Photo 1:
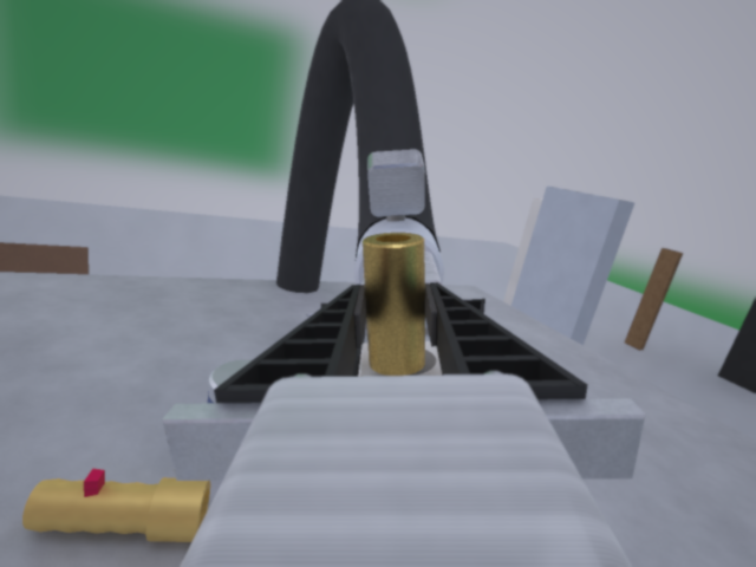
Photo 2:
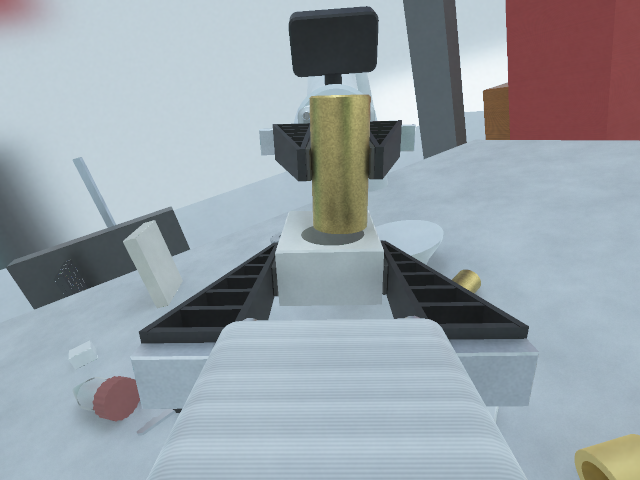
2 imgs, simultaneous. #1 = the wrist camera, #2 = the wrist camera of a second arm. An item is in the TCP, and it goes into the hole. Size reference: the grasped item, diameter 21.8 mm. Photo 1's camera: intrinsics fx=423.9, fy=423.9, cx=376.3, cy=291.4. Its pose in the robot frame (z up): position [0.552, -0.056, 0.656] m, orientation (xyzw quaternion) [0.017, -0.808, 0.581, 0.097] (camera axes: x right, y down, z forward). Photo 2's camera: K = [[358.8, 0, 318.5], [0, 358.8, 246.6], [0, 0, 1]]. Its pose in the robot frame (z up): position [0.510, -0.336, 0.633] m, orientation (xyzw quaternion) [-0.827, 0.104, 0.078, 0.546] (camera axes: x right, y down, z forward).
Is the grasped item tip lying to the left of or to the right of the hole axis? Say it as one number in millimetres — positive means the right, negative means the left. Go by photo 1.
-3
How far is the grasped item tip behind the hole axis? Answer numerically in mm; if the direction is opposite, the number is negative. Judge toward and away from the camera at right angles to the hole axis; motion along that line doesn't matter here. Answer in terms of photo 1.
-5
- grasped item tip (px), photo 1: [397, 361]
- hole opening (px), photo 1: [404, 359]
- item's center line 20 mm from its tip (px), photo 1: [395, 313]
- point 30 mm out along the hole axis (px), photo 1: [403, 288]
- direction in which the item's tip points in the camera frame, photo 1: [0.04, 0.94, 0.34]
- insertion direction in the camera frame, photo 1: [0.04, 0.94, 0.33]
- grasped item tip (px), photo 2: [340, 224]
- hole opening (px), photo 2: [332, 233]
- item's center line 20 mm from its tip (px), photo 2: [340, 175]
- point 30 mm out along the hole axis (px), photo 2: [331, 155]
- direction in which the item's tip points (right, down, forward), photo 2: [0.02, 0.93, 0.38]
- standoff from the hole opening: 2 mm
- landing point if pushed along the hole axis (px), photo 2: [340, 229]
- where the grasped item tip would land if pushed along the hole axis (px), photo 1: [397, 365]
